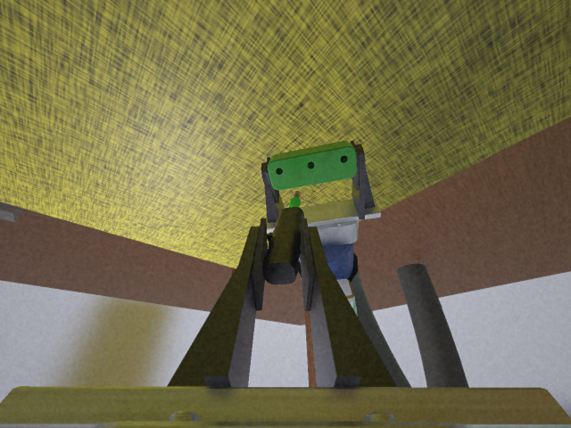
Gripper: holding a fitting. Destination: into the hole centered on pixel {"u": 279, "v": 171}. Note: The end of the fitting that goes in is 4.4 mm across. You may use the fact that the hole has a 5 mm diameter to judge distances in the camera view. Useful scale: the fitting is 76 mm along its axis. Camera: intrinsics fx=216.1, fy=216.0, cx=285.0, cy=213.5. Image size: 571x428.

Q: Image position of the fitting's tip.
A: x=297, y=193
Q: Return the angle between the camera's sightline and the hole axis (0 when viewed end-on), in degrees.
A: 20
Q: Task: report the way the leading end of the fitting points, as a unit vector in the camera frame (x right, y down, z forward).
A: [0.14, -0.47, 0.87]
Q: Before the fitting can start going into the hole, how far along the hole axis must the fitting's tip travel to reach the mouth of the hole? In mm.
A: 12 mm
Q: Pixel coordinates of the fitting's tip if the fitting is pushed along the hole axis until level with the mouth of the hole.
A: x=297, y=186
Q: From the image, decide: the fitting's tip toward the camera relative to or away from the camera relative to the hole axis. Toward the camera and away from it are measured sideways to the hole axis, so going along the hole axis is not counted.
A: away
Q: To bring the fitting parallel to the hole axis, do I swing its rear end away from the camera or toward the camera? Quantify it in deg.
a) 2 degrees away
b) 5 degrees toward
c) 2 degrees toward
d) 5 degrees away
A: a
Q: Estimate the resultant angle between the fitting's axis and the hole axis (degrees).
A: 5
